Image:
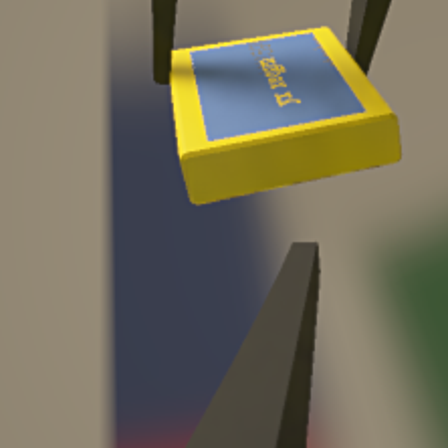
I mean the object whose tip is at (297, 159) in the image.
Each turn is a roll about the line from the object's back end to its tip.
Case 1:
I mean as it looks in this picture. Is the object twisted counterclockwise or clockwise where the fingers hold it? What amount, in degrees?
17° counterclockwise
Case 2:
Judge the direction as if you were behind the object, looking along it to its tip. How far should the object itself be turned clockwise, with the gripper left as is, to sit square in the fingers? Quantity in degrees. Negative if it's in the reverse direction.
-17
